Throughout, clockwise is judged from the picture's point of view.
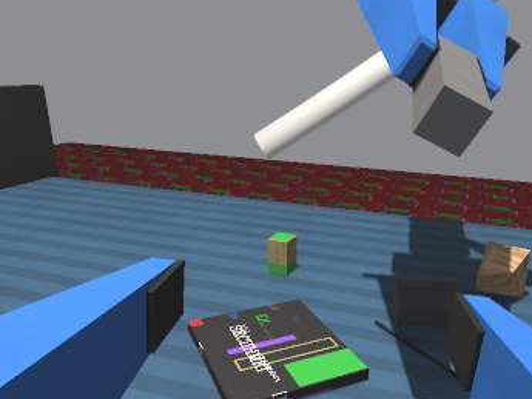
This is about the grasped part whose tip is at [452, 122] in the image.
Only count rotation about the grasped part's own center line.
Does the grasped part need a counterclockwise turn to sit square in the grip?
no

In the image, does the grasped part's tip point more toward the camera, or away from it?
toward
